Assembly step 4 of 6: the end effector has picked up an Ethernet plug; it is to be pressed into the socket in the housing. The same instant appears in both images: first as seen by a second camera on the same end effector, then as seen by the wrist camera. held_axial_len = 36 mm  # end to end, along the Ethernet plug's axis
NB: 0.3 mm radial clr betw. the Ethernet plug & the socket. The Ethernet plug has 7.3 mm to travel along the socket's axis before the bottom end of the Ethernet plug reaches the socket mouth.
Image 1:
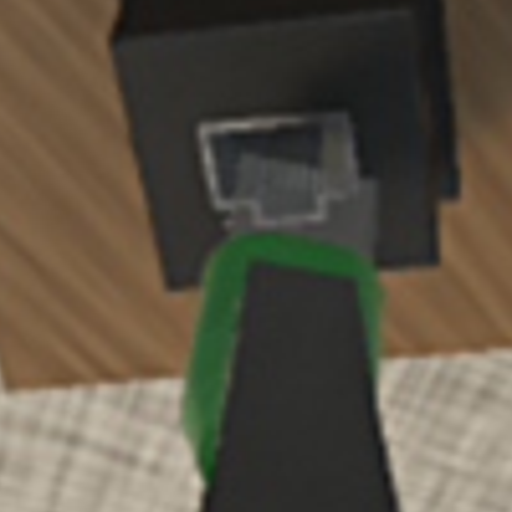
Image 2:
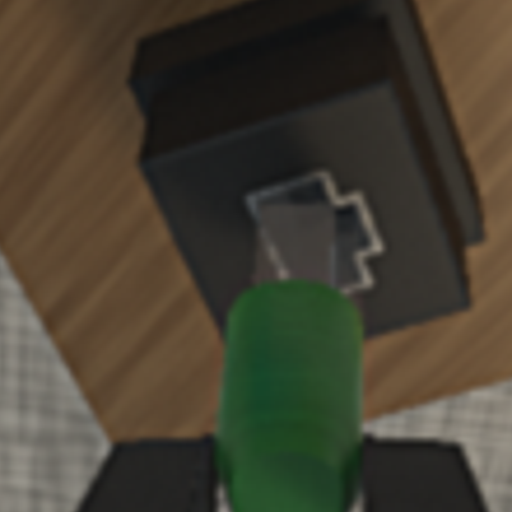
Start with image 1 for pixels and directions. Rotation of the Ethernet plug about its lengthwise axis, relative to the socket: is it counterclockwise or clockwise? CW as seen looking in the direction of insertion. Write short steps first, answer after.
Across its tip, its midline runs from (235, 186) to (369, 213)
Matched to the socket, that would run from (235, 206) to (370, 193)
So it's rolled about 19° clockwise
Final answer: clockwise
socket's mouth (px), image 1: (280, 160)
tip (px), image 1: (302, 199)
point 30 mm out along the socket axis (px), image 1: (252, 351)
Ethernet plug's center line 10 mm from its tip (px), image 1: (295, 261)
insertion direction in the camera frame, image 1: [0.03, -0.62, 0.79]
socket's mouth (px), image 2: (310, 241)
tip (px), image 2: (300, 258)
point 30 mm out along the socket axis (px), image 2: (302, 423)
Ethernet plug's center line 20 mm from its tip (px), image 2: (293, 381)
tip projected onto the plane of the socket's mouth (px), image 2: (302, 219)
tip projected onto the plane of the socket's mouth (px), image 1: (307, 158)
